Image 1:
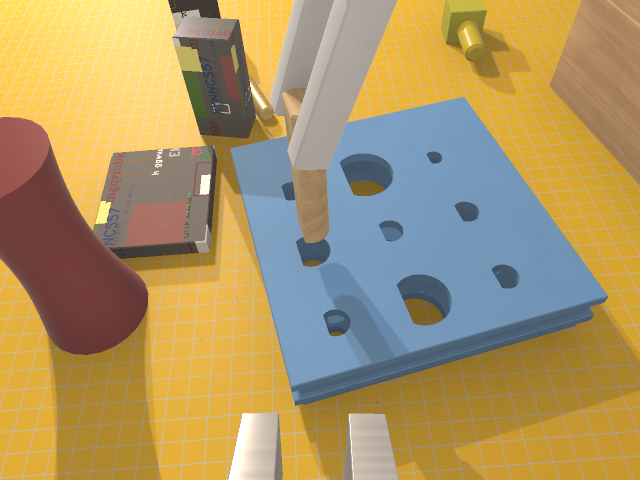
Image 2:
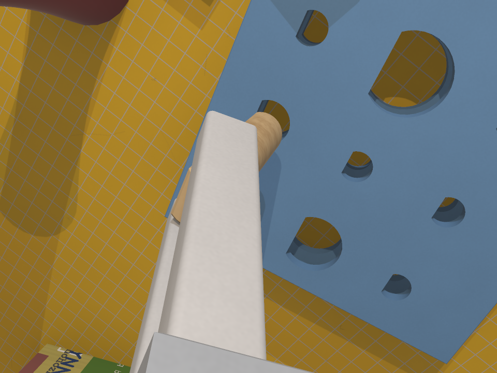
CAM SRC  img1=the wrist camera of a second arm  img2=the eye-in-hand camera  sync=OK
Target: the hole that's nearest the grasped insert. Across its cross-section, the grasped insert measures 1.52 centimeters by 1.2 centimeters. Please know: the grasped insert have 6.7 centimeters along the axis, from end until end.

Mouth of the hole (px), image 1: (311, 250)
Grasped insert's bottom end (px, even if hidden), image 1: (311, 229)
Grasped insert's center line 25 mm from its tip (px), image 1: (307, 189)
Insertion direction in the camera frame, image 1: [0.04, 0.60, 0.80]
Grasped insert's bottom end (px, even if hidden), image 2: (261, 133)
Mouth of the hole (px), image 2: (267, 122)
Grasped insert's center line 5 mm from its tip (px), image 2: (258, 136)
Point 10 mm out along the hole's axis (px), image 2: (261, 128)
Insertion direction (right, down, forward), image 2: [0.24, -0.33, 0.91]
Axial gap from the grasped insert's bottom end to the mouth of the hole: 15 mm
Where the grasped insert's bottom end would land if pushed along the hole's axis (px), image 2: (269, 123)
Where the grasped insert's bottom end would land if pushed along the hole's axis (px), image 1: (313, 250)
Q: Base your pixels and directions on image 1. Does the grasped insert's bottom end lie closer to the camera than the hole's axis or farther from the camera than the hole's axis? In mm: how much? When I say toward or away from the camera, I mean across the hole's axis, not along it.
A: 0 mm
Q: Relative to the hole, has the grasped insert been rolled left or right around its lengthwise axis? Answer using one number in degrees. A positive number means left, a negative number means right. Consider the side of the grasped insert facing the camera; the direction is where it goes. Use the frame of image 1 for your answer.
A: 0.0
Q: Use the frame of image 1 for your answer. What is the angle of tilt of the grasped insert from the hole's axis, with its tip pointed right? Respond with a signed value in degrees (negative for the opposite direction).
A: 0.4
